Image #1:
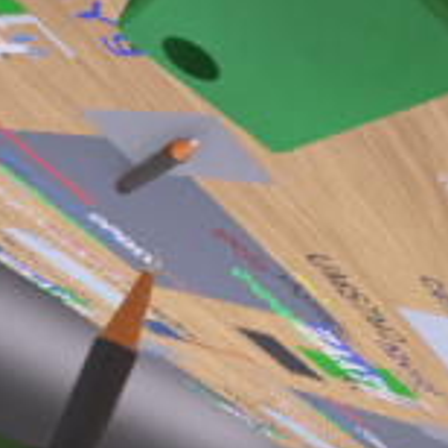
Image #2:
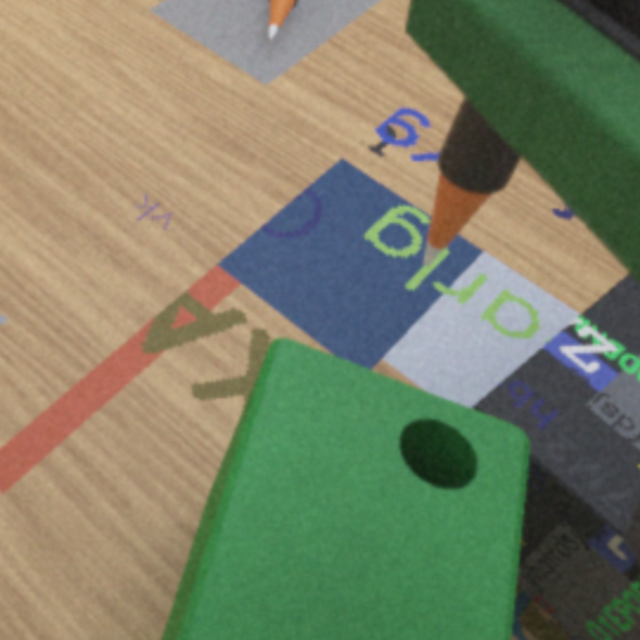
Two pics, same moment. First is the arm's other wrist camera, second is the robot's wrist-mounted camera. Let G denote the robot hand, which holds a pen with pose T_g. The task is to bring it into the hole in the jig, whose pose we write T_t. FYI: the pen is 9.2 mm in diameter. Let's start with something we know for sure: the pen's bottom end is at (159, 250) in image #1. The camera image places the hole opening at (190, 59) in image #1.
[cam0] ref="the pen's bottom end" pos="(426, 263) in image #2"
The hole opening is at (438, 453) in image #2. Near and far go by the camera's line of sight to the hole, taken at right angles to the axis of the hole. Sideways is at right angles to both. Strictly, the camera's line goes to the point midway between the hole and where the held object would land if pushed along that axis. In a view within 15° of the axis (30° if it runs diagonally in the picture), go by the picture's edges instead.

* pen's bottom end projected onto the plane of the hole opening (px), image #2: (362, 382)
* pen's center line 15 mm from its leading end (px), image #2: (458, 198)
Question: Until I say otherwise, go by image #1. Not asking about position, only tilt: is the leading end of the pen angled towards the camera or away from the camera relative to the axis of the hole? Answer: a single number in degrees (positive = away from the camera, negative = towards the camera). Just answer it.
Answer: 1
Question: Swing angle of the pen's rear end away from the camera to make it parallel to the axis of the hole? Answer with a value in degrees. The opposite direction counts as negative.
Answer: 1
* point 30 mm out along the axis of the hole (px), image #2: (509, 350)
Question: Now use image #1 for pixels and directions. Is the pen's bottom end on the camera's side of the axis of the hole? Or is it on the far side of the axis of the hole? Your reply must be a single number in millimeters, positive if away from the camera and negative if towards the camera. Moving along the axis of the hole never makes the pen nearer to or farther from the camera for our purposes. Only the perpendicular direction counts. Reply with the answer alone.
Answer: 11.0
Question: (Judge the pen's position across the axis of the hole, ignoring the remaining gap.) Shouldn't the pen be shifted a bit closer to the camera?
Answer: Yes
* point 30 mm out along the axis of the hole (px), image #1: (121, 194)
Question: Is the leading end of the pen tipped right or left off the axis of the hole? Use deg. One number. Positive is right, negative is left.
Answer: -2
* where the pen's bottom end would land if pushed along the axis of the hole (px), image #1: (228, 111)
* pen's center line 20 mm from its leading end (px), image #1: (119, 339)
